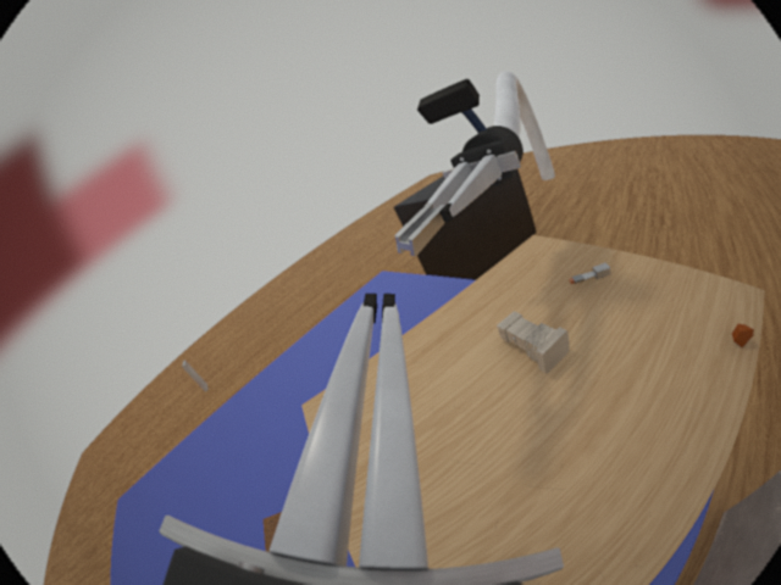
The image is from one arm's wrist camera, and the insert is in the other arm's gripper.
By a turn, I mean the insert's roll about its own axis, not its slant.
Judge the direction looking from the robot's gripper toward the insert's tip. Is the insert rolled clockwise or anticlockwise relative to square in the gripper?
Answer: Anticlockwise
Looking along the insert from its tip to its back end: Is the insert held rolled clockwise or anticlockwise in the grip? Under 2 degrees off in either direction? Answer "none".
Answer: Clockwise
